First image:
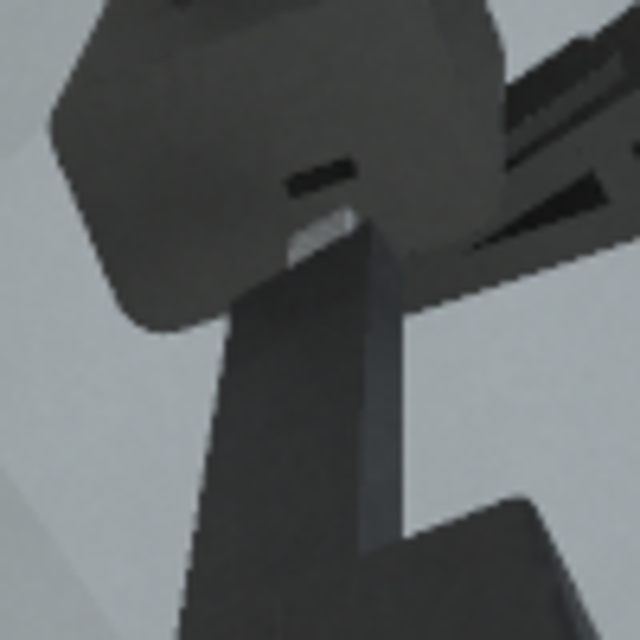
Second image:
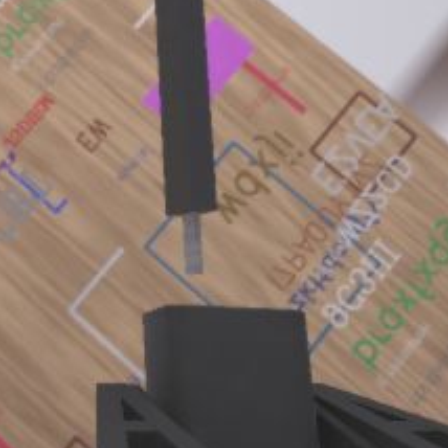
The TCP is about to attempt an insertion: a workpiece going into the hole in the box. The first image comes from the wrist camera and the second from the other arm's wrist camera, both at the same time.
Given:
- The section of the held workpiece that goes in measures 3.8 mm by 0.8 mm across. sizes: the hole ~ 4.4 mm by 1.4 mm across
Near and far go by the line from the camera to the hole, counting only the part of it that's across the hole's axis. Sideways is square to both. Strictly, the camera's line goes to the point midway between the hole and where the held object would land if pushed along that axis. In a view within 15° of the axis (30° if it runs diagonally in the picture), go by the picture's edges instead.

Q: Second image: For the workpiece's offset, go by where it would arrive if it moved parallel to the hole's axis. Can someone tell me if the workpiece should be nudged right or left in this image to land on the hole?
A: It should be nudged right.
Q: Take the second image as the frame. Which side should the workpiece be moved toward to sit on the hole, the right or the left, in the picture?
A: right
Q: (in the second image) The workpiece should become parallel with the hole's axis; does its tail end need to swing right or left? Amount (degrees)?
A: 0 degrees
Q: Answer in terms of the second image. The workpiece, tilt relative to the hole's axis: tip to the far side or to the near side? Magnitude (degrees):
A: far side, 2 degrees
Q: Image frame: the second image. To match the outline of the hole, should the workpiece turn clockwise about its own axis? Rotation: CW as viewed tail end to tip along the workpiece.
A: yes
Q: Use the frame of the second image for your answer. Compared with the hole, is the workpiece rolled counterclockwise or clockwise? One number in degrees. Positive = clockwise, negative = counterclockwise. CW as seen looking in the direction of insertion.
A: -11
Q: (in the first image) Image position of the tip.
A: (323, 226)
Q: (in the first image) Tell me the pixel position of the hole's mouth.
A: (321, 177)
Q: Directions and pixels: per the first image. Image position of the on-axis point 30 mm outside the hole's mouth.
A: (272, 427)
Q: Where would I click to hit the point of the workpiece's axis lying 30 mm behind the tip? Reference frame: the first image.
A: (300, 489)
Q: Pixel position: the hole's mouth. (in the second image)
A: (206, 310)
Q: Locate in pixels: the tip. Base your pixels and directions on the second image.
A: (194, 274)
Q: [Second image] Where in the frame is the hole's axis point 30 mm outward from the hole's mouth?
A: (190, 87)
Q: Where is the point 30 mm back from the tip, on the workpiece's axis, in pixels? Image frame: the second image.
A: (181, 53)
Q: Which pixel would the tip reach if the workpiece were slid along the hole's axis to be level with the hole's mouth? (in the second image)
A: (196, 310)
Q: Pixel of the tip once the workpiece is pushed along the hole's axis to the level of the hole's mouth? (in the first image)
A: (328, 195)
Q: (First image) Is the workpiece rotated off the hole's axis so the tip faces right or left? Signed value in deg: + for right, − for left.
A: -2
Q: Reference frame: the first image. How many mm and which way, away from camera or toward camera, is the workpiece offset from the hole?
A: 0.9 mm away from the camera.
